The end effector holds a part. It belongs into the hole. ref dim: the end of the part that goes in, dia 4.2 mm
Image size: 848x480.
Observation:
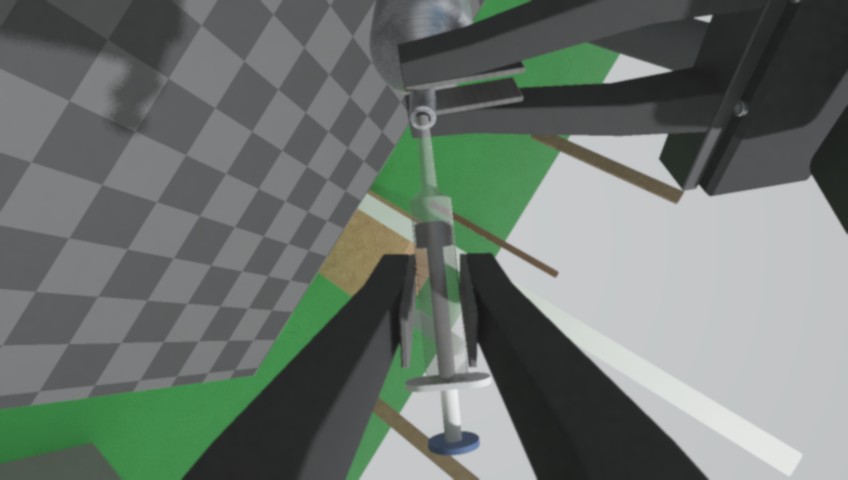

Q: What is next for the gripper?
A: Tilt the part's tail end 5° to the left and 35° toward the viewer, pivoting on its leading end. Move the part 1.5 mm away from the viewer. Then slide it straight in.
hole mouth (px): (422, 118)
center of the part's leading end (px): (422, 117)
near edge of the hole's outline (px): (422, 111)
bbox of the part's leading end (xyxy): [416, 115, 428, 119]
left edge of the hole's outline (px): (413, 118)
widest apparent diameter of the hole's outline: 17 px
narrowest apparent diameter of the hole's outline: 14 px
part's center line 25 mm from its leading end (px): (430, 207)
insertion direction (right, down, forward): [0.00, -0.76, 0.65]
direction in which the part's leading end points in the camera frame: [-0.09, -0.99, 0.11]
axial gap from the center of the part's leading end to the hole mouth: 1.5 mm
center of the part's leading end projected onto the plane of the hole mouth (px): (422, 114)
